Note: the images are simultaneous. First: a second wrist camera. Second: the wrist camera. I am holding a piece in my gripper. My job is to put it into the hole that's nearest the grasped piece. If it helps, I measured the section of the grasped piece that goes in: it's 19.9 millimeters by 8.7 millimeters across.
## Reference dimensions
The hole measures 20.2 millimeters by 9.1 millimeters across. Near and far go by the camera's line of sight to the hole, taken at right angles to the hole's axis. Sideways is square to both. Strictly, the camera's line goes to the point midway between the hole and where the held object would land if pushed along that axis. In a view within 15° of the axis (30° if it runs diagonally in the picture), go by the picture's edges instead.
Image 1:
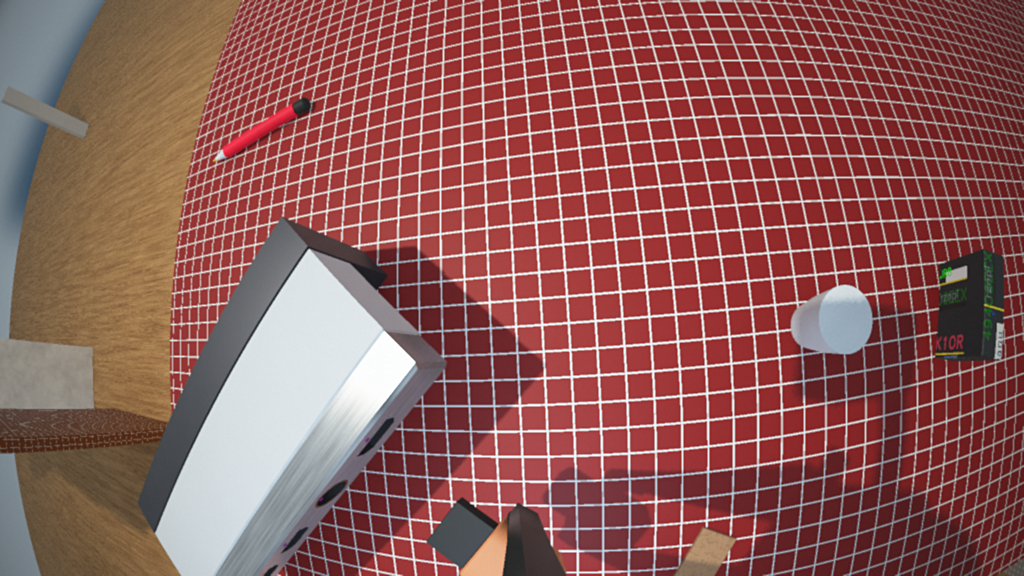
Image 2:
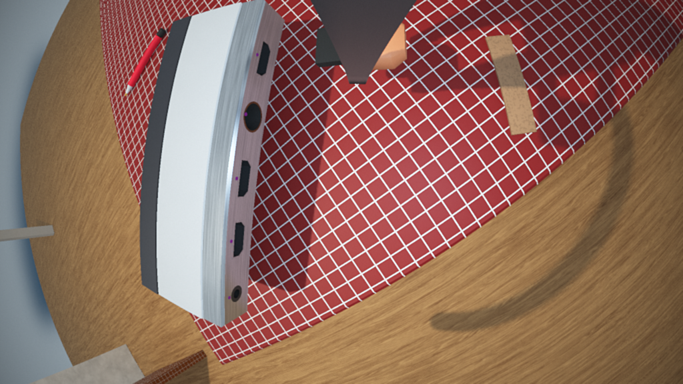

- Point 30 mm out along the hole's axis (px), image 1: [436, 495]
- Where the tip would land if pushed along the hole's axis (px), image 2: [256, 53]
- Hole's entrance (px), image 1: [377, 436]
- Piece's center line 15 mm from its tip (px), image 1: [481, 545]
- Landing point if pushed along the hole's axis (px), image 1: [367, 439]
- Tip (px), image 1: [445, 518]
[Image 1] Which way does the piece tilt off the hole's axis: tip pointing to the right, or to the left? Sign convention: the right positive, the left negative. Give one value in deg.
-5
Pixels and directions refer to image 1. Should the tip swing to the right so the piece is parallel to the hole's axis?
Yes
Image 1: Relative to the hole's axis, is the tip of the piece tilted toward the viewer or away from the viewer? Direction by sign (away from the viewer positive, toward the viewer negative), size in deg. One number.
+3
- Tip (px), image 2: [319, 49]
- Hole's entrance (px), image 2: [264, 59]
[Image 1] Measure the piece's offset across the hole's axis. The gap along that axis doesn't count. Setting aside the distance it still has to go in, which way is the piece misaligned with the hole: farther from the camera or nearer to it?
Nearer
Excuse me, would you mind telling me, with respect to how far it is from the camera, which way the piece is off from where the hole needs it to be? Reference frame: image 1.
Too near the camera
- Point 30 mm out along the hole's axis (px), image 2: [310, 56]
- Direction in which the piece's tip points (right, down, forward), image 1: [-0.81, -0.53, 0.27]
